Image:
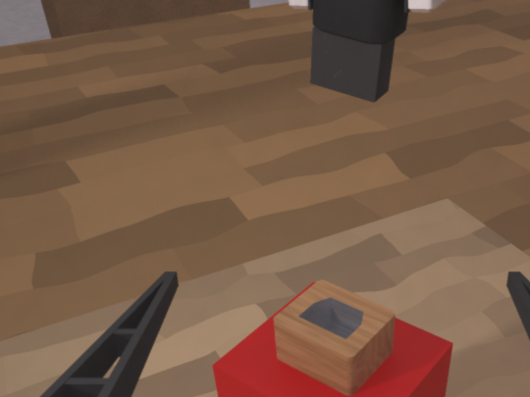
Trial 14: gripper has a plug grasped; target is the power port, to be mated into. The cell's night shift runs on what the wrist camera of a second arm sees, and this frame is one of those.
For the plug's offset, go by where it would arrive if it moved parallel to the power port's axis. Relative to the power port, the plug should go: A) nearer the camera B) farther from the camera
A

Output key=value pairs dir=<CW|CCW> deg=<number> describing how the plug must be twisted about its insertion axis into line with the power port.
dir=CW deg=7.7

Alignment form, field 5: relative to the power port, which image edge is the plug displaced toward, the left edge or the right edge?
Right edge

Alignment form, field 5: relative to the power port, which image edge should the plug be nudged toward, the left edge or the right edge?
Left edge

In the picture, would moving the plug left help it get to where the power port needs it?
Yes

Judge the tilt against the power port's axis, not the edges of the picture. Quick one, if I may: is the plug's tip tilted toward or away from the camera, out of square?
Away

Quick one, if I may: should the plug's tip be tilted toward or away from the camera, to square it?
Toward

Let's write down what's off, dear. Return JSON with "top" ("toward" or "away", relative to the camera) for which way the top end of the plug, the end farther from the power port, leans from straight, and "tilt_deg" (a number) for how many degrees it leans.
{"top": "toward", "tilt_deg": 3.4}

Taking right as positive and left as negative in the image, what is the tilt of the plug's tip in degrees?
-4.5°

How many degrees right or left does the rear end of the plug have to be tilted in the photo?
4.5° left.

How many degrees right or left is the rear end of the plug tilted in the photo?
4.5° right.
